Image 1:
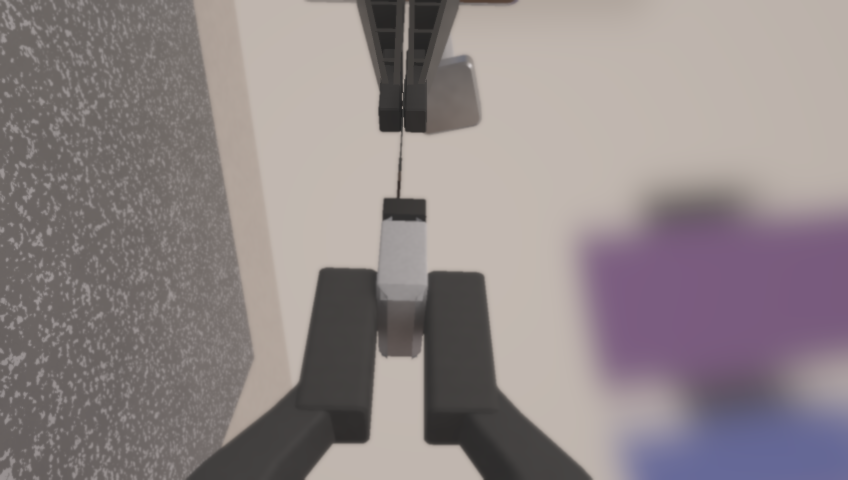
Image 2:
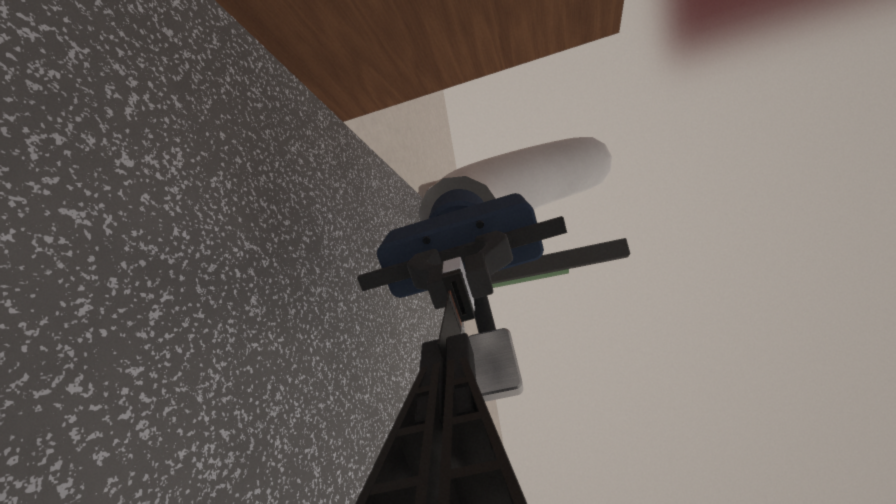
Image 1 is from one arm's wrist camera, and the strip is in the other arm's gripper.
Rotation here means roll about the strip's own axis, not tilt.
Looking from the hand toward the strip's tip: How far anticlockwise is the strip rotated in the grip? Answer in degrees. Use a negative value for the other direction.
3.5
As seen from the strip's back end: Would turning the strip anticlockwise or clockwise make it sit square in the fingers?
clockwise
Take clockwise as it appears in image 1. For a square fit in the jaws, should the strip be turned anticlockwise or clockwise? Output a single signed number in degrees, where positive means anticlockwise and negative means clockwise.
3.5
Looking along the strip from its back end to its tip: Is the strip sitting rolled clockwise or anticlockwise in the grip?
anticlockwise
